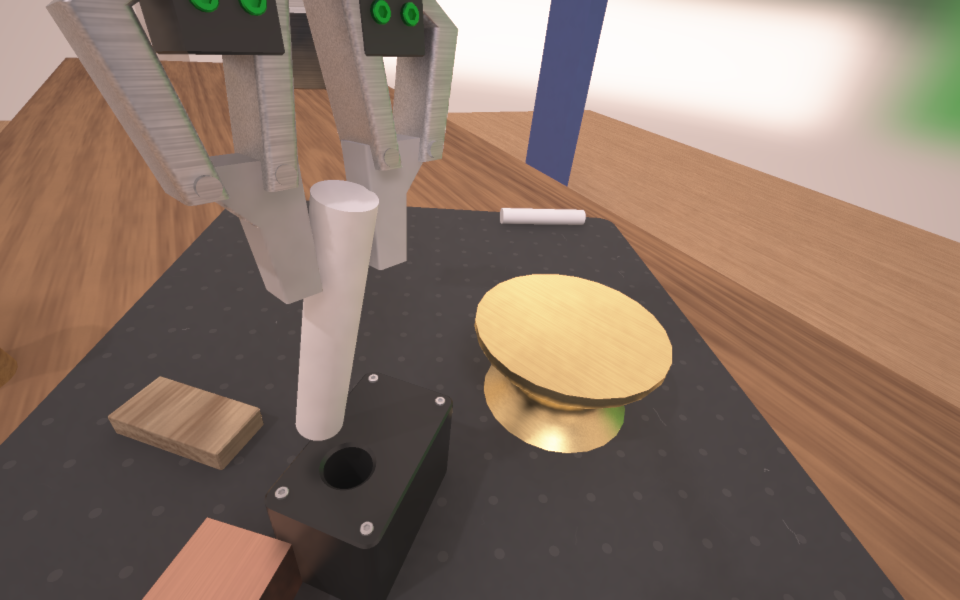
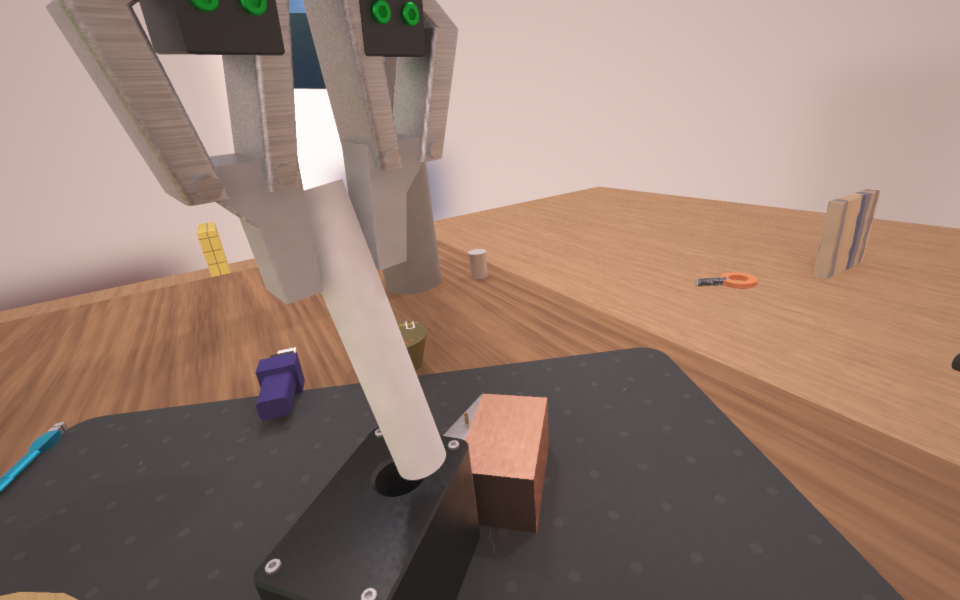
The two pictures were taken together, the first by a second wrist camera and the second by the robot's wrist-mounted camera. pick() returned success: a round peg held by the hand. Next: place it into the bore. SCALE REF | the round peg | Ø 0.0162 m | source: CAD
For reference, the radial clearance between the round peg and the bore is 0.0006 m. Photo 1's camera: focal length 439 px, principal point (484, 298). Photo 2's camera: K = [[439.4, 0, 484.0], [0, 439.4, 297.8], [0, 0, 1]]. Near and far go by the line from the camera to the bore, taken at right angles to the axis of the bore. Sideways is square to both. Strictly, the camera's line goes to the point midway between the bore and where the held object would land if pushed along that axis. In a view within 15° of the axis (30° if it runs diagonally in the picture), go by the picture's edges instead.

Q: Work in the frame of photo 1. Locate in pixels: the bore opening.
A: (348, 465)
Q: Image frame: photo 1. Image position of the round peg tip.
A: (319, 421)
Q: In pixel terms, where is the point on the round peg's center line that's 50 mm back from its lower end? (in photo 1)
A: (331, 318)
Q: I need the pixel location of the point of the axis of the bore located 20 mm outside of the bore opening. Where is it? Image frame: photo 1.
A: (344, 429)
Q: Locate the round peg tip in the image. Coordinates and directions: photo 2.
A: (422, 460)
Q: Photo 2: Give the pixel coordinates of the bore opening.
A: (399, 474)
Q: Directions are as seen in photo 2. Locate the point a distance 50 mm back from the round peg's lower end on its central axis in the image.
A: (368, 327)
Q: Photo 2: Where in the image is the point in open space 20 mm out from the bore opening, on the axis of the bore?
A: (389, 429)
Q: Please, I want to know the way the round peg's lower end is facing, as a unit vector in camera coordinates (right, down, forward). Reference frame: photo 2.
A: [0.27, 0.90, 0.34]
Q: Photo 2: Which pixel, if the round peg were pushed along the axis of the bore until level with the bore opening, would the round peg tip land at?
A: (427, 490)
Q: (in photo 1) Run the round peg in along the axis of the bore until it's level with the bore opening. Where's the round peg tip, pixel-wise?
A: (323, 443)
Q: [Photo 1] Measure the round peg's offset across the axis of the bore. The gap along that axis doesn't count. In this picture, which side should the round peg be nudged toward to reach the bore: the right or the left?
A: It should be nudged toward the right.
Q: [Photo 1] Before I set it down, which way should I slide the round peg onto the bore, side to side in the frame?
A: Right
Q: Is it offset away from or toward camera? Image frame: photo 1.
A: Away
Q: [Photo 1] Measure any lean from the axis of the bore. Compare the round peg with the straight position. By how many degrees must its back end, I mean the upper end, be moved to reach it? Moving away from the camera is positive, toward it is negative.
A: +6°
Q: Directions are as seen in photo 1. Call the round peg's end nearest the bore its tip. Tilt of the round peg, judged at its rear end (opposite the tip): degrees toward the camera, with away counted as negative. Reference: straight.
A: 6°
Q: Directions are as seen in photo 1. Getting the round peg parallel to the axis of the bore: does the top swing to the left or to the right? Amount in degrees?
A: left, 9°
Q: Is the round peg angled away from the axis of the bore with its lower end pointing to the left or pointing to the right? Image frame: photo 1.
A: left
